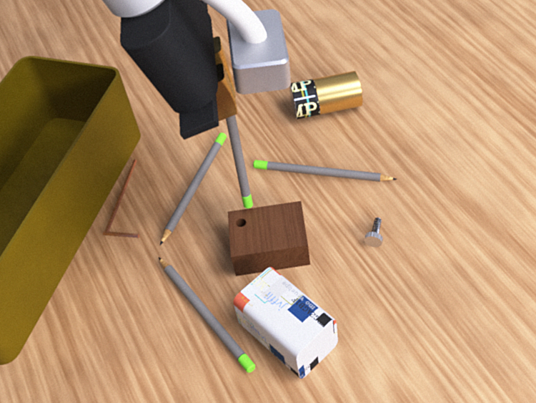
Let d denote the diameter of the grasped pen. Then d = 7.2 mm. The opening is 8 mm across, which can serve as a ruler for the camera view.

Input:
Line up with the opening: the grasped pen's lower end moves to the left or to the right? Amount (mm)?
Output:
8 mm left

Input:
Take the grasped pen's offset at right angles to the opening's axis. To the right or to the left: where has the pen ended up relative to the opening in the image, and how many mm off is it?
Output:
To the right, 8 mm

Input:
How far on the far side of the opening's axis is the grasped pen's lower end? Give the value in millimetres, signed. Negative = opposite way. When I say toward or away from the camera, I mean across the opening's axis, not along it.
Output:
12

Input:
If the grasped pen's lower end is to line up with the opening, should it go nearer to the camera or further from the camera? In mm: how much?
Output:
12 mm nearer

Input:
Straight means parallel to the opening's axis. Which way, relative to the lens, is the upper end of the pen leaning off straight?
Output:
Away from the lens

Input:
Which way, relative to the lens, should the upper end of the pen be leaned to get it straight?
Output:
Toward the lens
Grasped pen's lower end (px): [248, 206]
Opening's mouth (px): [241, 222]
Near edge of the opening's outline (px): [241, 226]
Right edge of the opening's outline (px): [246, 221]
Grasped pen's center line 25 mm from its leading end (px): [243, 181]
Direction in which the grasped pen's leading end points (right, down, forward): [0.07, 0.79, 0.62]
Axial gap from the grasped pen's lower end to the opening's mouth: 3 mm
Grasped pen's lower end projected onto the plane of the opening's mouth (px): [248, 208]
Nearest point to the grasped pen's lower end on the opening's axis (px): [240, 220]
